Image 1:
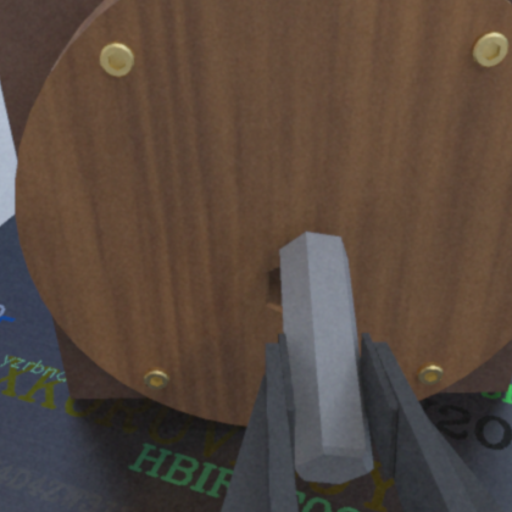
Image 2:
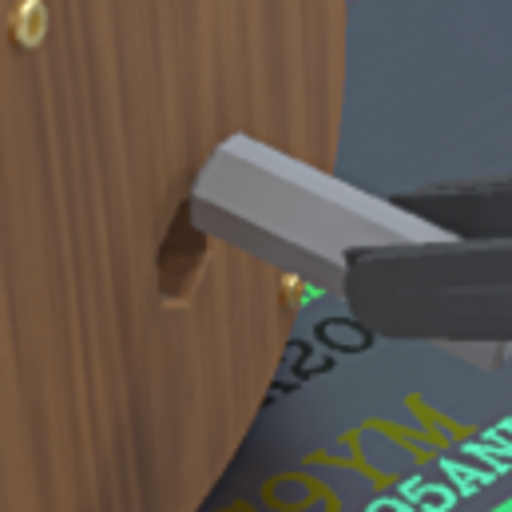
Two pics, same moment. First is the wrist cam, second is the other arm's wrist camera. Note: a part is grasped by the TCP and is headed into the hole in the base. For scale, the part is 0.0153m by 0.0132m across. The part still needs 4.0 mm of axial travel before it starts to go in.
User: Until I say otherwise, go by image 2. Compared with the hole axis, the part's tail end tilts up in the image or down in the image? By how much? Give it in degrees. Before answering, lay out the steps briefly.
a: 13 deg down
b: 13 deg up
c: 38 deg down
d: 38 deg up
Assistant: Leading end at x=210, y=176
20 mm back along its center line: x=329, y=234
If it were straight, that would be at x=333, y=203
The difference has a component of 30.7 px down in the image
At about 6.98 px/mm, that's 30.7 / 6.98 = 4.4 mm
Its tail end leans asin(4.4 / 20) = 13° that way, so its leading end points up in the image
So: a

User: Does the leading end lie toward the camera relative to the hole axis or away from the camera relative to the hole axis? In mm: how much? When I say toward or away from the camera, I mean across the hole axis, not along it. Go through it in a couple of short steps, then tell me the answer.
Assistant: Image 2: leading end at x=210, y=176, hole at x=185, y=252
Image 1: leading end at x=313, y=251, hole at x=302, y=288
Let g be the gap along the axis, d the offset away from image 2's camera, and s the offset downward in image 2
s ≈ -11.8 mm
In image 2 it looks 0.9 mm out along the axis: 0.9 g + 0.43 d + 0.01 s = 0.9
In image 1 it looks 3.5 mm across the axis (right is positive): 0.74 d - 0.68 s = 3.5
Solving: g = 4.1 mm, d = -6.1 mm
So: 6.1 mm toward

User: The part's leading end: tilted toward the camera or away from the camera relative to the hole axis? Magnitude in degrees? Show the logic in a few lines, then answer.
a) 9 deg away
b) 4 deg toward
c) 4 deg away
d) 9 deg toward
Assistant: If it were straight, the part would be seen about 65° from end-on
It's seen about 74° from end-on
Its tail end leans 74 - 65 = 9° away from the camera, so its leading end points toward the camera
So: d

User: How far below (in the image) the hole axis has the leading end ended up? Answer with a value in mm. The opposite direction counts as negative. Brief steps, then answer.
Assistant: Leading end at x=210, y=176, hole at x=185, y=252
Gap along the axis ≈ 4.0 mm
Pushed straight in, it lands at x=186, y=171
Its miss has a component of 79.5 px up in the image
Scale that way ≈ 6.71 px/mm
Offset = 79.5 / 6.71 = 11.8 mm
So: -11.8

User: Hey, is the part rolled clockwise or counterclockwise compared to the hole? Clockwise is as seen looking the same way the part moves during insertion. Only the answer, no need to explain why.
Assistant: counterclockwise

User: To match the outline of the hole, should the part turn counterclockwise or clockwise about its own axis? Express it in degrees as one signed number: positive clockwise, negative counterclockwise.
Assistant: 16
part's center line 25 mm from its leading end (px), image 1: x=322, y=348
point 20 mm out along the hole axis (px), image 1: x=309, y=346
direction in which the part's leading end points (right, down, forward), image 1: [0.01, -0.78, 0.62]
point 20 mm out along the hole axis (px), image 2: x=306, y=281
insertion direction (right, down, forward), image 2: [-0.88, -0.17, 0.44]
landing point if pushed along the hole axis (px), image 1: x=312, y=241

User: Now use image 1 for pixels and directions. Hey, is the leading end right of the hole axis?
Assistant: yes

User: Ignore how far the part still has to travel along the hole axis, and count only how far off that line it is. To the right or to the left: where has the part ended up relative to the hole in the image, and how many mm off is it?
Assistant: To the right, 3.7 mm
